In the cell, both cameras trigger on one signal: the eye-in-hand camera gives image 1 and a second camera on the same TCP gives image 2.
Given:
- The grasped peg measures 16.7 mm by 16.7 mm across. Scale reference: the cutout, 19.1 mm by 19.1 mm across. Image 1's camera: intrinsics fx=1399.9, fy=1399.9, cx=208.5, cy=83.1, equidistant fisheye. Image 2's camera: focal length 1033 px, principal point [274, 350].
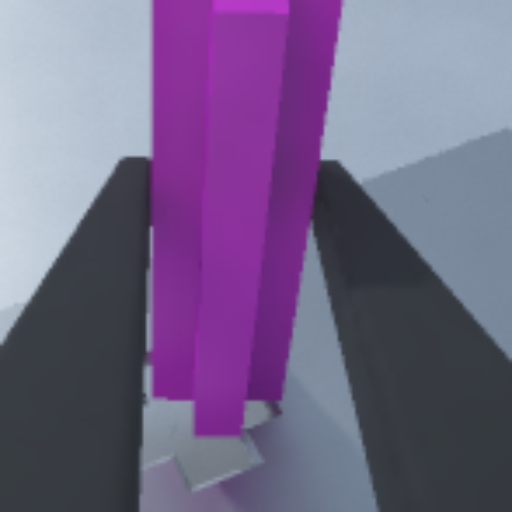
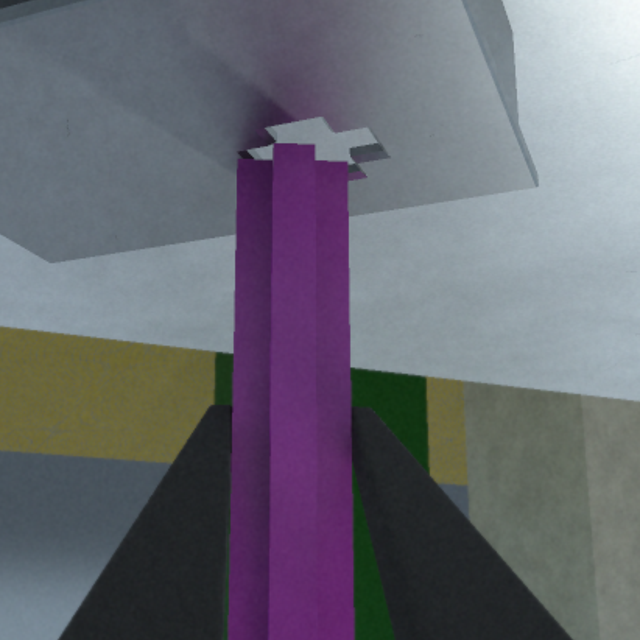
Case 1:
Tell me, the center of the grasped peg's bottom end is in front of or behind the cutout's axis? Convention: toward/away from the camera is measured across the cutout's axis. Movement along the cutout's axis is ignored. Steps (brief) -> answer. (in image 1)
Image 1: tip at [216, 379], cutout at [192, 411]
Image 2: tip at [291, 169], cutout at [314, 154]
Let g be the gap along the axis, d the offset away from image 1's camera, and s the offset to the right in image 1
s ≈ 2.9 mm
In image 1 it looks 4.3 mm out along the axis: 0.47 g + 0.88 d - 0.02 s = 4.3
In image 2 it looks 2.1 mm out along the axis: 0.89 g + 0.45 d - 0.06 s = 2.1
Solving: g = 0.1 mm, d = 4.9 mm
Answer: behind
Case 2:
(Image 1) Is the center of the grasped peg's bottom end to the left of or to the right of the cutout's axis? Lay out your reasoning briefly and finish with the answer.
Tip at [216, 379], cutout at [192, 411]
Gap along the axis ≈ 0.2 mm
Pushed straight in, it lands at [216, 379]
Its miss has a component of 22.2 px to the right
Scale that way ≈ 7.77 px/mm
Offset = 22.2 / 7.77 = 2.9 mm
Answer: right
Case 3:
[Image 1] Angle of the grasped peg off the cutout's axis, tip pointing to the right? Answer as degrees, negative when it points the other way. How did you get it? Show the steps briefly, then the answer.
Tip at [216, 379]
50 mm back along its center line: [234, 137]
If it were straight, that would be at [234, 137]
The difference has a component of 0.1 px to the right
At about 9.92 px/mm, that's 0.1 / 9.92 = 0.0 mm
Its rear end leans asin(0.0 / 50) = 0° that way
Answer: 0
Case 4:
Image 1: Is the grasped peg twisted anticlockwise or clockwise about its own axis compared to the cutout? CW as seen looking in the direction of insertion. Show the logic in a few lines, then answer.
Across its tip, its midline runs from [151, 378] to [280, 379]
Matched to the cutout, that would run from [157, 401] to [274, 356]
So it's rolled about 24° clockwise
Answer: clockwise
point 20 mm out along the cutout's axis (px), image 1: [196, 331]
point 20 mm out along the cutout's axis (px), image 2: [314, 280]
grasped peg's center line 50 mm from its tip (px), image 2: [290, 492]
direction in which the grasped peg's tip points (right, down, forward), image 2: [0.01, -0.96, 0.28]
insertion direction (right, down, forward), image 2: [0.01, -0.96, 0.28]
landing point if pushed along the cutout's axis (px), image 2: [291, 168]
